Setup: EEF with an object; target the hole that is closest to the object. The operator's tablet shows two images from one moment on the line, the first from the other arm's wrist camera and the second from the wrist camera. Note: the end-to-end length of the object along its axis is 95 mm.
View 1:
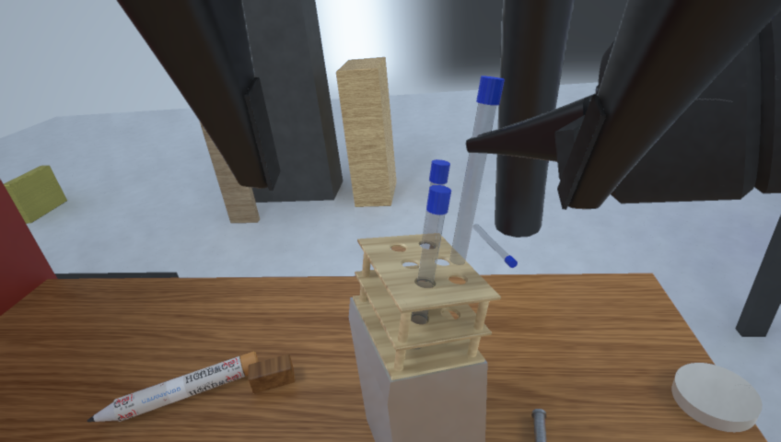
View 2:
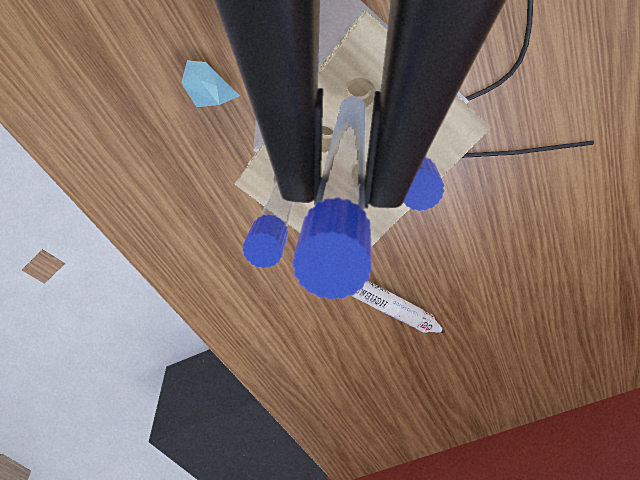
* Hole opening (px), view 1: (457, 278)
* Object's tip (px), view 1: (457, 261)
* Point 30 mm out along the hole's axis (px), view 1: (467, 228)
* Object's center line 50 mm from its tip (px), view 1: (474, 172)
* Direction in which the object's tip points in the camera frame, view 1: [-0.11, 0.90, 0.42]
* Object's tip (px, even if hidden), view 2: (352, 109)
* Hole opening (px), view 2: (359, 96)
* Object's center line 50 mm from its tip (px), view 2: (345, 160)
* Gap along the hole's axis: 8.7 mm
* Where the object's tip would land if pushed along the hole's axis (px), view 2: (353, 103)
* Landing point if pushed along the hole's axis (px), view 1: (454, 275)

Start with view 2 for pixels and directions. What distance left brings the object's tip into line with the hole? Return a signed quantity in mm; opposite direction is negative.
-2.0

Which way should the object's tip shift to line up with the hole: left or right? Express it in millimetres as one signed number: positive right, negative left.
2.0

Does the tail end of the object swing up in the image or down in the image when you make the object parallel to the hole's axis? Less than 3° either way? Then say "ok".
ok

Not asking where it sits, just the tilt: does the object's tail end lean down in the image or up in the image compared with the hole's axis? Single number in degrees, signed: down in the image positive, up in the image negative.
1

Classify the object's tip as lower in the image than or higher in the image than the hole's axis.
Lower

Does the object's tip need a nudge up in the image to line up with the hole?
Yes

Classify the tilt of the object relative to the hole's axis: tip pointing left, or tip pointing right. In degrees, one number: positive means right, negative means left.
1

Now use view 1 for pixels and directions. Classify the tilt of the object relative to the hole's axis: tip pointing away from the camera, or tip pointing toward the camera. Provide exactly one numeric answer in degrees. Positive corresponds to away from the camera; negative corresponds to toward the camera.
-1

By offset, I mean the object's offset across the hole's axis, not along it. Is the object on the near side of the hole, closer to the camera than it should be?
No
